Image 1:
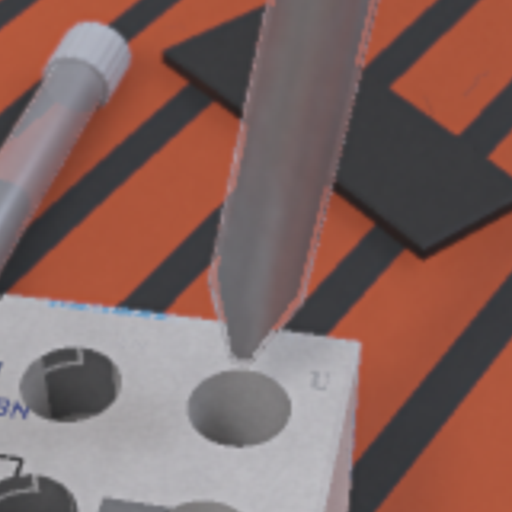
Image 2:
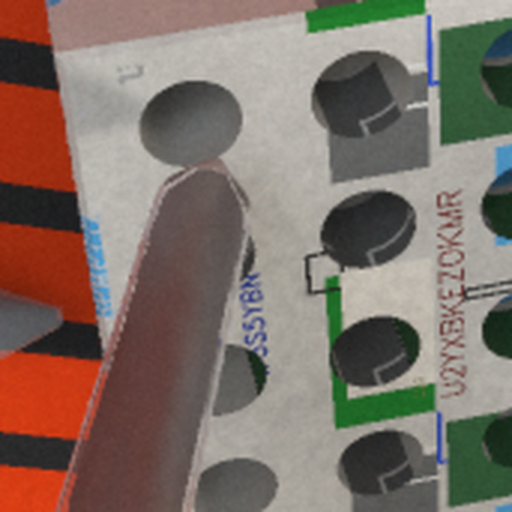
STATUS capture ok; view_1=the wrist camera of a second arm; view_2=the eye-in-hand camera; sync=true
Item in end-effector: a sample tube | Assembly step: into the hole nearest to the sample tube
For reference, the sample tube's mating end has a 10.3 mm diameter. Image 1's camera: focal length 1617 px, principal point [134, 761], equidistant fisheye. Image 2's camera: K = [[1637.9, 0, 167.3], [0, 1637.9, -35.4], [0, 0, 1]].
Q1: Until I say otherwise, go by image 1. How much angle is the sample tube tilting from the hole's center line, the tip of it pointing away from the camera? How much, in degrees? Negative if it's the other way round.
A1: -15
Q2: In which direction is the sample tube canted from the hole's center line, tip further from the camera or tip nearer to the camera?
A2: Nearer
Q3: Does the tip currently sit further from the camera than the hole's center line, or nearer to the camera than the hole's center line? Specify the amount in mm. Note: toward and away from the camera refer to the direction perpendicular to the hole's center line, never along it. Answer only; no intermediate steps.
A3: 1 mm nearer
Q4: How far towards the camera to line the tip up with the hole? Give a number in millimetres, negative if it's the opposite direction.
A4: -1
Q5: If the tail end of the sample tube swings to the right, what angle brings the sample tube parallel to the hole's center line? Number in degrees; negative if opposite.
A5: -12
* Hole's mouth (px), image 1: [239, 407]
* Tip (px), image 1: [239, 360]
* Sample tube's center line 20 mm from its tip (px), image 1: [276, 199]
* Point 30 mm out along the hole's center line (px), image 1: [236, 209]
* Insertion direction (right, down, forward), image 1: [0.06, 0.49, 0.87]
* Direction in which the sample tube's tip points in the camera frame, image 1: [-0.15, 0.68, 0.72]
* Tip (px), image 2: [214, 167]
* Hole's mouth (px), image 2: [190, 124]
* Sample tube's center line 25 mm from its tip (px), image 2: [179, 299]
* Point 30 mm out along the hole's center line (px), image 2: [241, 300]
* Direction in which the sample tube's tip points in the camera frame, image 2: [0.15, -0.38, 0.91]
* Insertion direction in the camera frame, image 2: [-0.15, -0.49, 0.86]
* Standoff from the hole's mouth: 9 mm
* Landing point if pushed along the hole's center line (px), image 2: [200, 120]
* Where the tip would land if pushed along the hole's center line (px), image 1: [240, 415]
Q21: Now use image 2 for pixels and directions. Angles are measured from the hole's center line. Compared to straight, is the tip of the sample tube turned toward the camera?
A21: No
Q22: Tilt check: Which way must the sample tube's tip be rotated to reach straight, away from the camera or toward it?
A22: The tip must be rotated 11° toward the camera.
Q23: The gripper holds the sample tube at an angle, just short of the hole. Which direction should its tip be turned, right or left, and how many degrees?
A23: Left, 15 degrees
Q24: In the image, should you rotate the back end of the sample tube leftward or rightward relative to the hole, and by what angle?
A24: Rightward, 15°
